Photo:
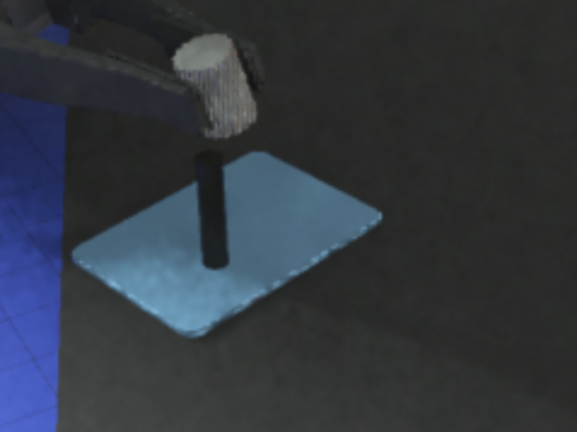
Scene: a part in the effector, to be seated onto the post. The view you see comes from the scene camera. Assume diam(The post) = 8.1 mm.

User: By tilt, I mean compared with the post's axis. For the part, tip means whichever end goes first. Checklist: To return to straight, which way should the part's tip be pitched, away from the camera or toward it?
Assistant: The tip should be pitched 5° toward the camera.
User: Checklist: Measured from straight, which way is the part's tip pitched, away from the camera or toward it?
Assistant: The tip is pitched 5° away from the camera.
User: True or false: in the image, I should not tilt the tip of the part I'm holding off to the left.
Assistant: False
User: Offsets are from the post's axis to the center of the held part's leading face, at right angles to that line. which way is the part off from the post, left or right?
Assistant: right
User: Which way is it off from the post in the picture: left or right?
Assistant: Right
